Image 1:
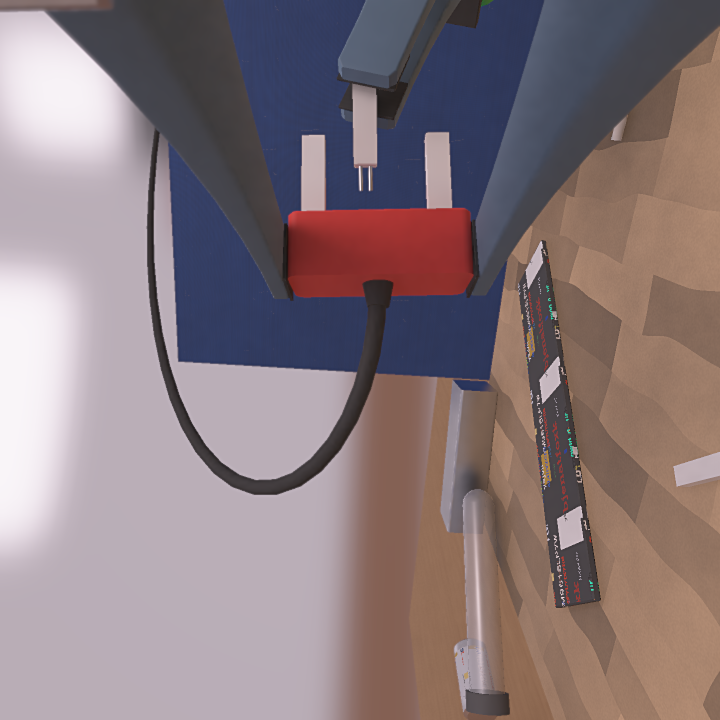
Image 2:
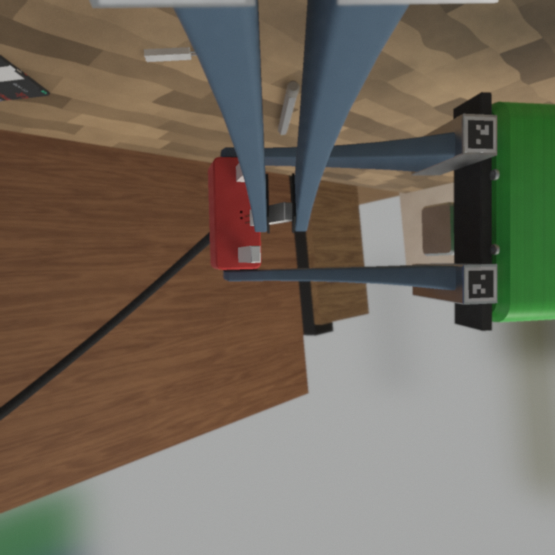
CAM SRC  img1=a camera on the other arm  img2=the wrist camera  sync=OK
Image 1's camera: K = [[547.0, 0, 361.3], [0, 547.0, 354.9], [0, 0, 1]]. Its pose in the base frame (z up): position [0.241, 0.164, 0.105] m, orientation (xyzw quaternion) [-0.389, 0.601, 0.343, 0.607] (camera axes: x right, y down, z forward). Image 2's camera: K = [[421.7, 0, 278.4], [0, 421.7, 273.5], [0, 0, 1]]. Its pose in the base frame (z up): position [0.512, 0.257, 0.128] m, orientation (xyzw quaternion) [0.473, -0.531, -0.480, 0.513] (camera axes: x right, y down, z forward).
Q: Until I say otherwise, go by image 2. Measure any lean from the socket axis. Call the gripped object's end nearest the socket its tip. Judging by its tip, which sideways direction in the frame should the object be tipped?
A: Right
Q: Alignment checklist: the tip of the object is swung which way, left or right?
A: left
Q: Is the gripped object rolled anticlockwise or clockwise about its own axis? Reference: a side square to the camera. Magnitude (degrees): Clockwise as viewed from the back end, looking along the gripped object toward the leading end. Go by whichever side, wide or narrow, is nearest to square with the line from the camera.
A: Unclear from this view: probably between 26° clockwise and 2° anticlockwise. A closer look or another angle would help.
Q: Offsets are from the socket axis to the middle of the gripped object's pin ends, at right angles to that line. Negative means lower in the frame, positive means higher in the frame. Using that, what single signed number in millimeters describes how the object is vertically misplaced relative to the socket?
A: -2.7 mm
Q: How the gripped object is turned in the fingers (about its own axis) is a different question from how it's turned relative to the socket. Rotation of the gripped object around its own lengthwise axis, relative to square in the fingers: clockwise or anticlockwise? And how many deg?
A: Unclear from this view: probably between 6° clockwise and 22° anticlockwise. A closer look or another angle would help.
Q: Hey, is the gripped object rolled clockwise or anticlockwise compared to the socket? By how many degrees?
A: Can't tell exactly from this view: somewhere between 4° clockwise and 24° anticlockwise. I'd look again from closer, or from another side.
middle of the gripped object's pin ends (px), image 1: (365, 190)
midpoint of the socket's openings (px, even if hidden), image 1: (376, 221)
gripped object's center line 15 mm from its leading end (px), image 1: (365, 132)
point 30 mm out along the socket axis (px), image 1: (374, 117)
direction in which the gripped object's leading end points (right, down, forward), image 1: [0.02, 0.99, 0.11]
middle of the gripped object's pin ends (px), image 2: (245, 219)
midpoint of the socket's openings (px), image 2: (241, 214)
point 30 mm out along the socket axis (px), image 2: (258, 205)
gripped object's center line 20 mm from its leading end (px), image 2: (272, 214)
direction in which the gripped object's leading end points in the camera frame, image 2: [-0.53, -0.02, 0.84]
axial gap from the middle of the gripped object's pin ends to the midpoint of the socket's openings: 8.8 mm
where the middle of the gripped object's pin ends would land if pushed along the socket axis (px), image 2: (241, 221)
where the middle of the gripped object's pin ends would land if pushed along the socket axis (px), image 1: (366, 221)
